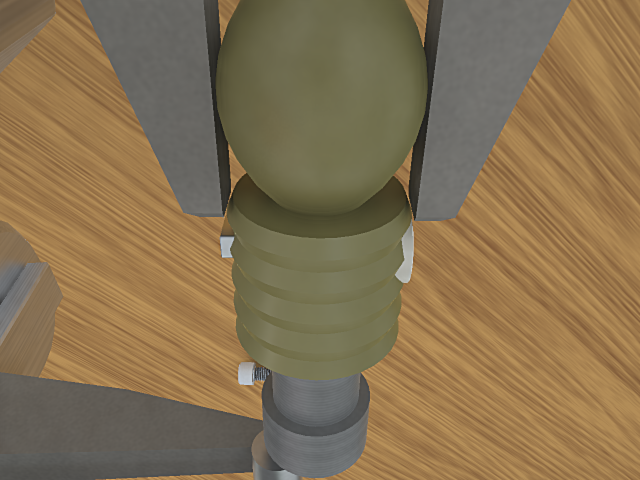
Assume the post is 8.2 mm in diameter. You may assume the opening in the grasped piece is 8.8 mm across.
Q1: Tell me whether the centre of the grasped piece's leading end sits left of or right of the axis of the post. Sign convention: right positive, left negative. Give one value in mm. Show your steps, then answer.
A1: Leading end at (315, 434), post at (277, 447)
Gap along the axis ≈ 2.4 mm
Pushed straight on, it lands at (314, 443)
Its miss has a component of 37.2 px right
Scale that way ≈ 6.29 px/mm
Offset = 37.2 / 6.29 = 5.9 mm
Final answer: 5.9
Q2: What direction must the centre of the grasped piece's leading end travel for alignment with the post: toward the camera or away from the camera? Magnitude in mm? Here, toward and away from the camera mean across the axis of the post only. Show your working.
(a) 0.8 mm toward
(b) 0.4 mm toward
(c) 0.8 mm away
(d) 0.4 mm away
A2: Leading end at (315, 434), post at (277, 447)
Gap along the axis ≈ 2.4 mm
Pushed straight on, it lands at (314, 443)
Its miss has a component of 4.2 px away from the camera
Scale that way ≈ 5.46 px/mm
Offset = 4.2 / 5.46 = 0.8 mm
Final answer: a
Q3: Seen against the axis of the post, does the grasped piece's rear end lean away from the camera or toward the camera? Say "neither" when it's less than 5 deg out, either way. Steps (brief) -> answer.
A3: Leading end at (315, 434)
50 mm back along its center line: (320, 138)
If it were straight, that would be at (326, 148)
The difference has a component of 11.2 px away from the camera
At about 4.24 px/mm, that's 11.2 / 4.24 = 2.6 mm
Its rear end leans asin(2.6 / 50) = 3° that way, so its leading end points toward the camera
Final answer: neither
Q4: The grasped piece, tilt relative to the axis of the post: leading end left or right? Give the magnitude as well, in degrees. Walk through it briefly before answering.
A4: Leading end at (315, 434)
50 mm back along its center line: (320, 138)
If it were straight, that would be at (326, 148)
The difference has a component of 5.0 px left
At about 9.18 px/mm, that's 5.0 / 9.18 = 0.5 mm
Its rear end leans asin(0.5 / 50) = 1° that way, so its leading end points right
Final answer: Right, 1 deg
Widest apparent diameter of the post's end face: 52 px
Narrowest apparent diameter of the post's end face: 45 px
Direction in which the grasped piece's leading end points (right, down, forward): [-0.01, 0.83, 0.55]
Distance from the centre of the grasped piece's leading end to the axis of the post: 6.0 mm
